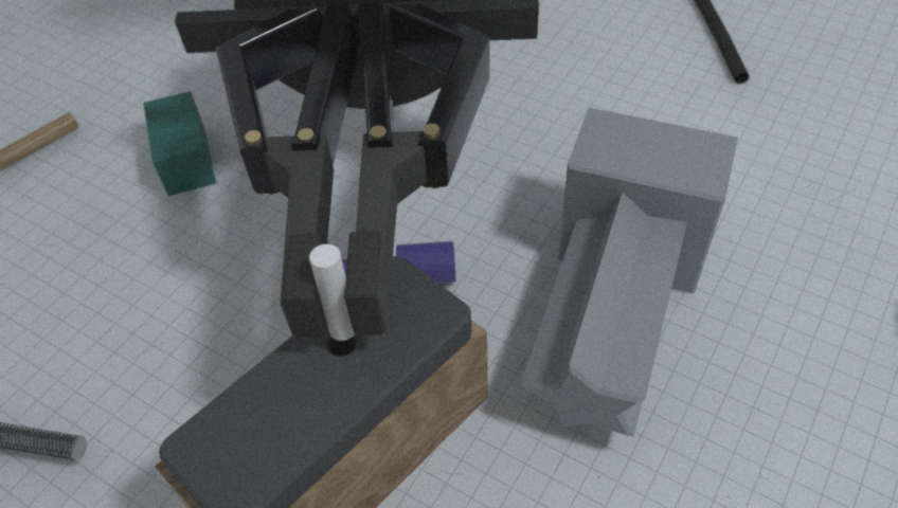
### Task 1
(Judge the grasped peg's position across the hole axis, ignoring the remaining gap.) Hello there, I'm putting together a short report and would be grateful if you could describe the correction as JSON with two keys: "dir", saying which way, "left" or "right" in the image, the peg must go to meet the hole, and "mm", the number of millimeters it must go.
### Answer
{"dir": "left", "mm": 1.4}
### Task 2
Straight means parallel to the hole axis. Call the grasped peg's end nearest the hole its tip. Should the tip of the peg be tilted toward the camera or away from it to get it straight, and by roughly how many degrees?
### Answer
Away from the camera, 2°
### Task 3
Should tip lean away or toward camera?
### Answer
away
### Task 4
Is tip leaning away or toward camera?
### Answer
toward
